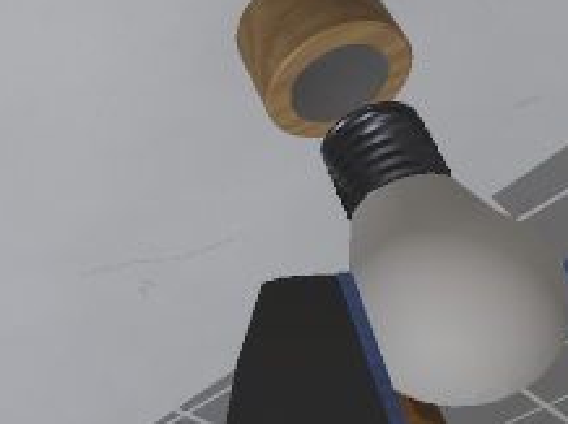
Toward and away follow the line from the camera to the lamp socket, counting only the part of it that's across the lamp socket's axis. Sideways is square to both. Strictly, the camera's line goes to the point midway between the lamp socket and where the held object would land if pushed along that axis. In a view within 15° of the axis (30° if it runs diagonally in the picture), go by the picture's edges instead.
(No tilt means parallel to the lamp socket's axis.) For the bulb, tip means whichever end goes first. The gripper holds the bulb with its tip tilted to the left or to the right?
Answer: The tip is tilted to the right.

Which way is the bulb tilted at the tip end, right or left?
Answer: Right

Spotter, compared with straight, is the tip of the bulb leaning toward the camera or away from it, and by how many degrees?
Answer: Toward the camera, 2.9°
